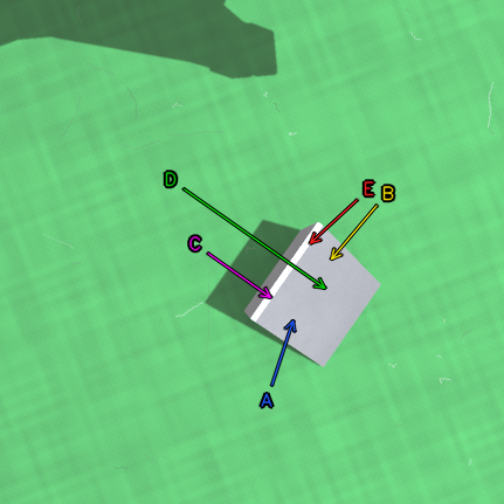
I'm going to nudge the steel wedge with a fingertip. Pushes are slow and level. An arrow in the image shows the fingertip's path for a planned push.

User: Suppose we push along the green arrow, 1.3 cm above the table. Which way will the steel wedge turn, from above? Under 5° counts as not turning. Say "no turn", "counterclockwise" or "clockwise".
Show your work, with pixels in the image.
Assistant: The push goes from [183, 189] to [324, 287].
In the image, it goes mostly right.
The center of mass is at [305, 291].
The push's line passes above the center of mass.
Pushing right, above the center of mass, turns it clockwise.
Answer: clockwise
